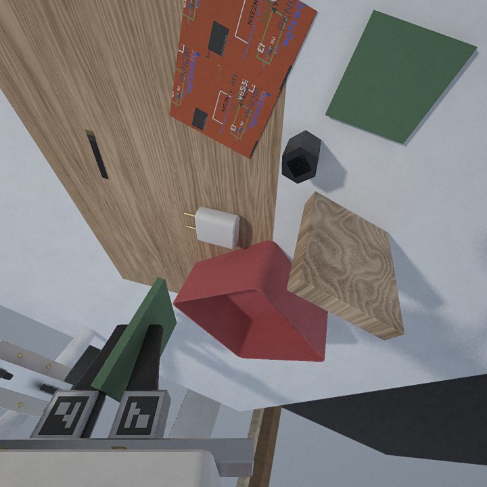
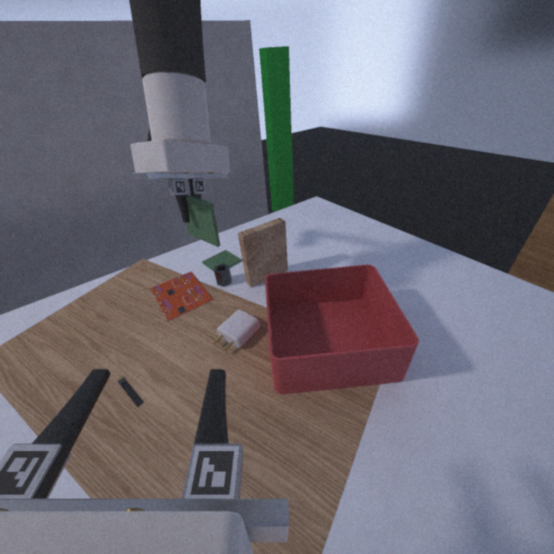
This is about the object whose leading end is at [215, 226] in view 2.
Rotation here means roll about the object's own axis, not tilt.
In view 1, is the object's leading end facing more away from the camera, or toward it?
away

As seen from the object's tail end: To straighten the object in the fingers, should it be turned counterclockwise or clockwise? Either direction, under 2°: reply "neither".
counterclockwise
